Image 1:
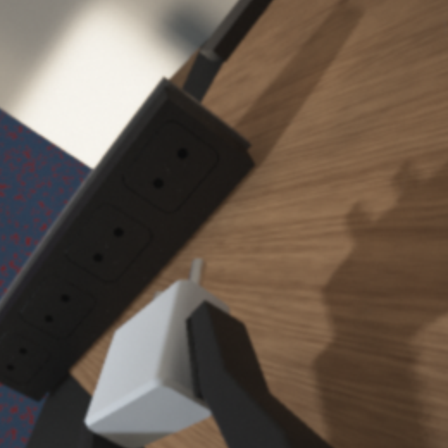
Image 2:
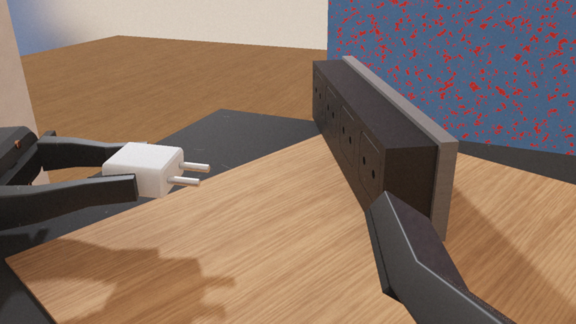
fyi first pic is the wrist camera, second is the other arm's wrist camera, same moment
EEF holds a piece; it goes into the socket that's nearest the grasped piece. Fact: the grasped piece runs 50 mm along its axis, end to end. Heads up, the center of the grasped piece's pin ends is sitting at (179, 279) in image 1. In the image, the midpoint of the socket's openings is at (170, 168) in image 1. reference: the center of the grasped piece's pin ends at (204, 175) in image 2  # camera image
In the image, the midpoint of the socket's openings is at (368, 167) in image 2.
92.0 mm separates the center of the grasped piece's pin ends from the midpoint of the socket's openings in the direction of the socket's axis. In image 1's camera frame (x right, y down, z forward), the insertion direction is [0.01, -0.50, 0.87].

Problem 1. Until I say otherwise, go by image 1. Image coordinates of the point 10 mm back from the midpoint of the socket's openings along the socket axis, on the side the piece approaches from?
(171, 176)
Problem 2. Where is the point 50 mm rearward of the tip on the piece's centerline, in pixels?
(145, 421)
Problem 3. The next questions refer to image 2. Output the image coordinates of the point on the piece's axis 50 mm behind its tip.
(116, 165)
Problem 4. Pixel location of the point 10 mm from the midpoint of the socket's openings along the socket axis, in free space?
(351, 168)
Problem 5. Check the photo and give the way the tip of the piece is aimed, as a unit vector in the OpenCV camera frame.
[0.99, 0.11, -0.08]
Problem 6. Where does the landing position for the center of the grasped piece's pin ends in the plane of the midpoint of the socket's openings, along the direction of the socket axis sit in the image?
(368, 165)
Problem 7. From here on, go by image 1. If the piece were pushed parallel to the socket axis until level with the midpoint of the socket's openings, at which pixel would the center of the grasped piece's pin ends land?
(167, 167)
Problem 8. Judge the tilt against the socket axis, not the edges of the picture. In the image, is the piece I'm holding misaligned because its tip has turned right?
Yes
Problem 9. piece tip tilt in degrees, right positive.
13
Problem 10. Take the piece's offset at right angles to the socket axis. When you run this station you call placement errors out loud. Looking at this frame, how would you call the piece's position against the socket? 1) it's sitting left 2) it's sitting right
1
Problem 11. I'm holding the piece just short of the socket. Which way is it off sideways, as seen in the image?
Left.
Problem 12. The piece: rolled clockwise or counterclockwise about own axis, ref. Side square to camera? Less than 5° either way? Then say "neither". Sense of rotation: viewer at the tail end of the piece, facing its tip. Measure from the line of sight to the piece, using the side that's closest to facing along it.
Clockwise
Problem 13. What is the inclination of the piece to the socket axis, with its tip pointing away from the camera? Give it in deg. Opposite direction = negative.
-7
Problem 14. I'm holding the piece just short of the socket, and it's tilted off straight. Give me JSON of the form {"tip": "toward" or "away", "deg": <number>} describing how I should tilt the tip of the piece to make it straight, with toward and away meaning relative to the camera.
{"tip": "away", "deg": 7}
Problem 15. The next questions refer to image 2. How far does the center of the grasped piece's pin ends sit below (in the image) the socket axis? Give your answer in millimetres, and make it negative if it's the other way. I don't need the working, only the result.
-1
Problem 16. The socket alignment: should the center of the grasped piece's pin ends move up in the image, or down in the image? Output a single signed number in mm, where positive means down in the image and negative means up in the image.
+1
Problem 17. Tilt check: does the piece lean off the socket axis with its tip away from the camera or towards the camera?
Towards
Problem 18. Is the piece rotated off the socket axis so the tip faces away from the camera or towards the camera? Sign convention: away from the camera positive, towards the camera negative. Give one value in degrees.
-11
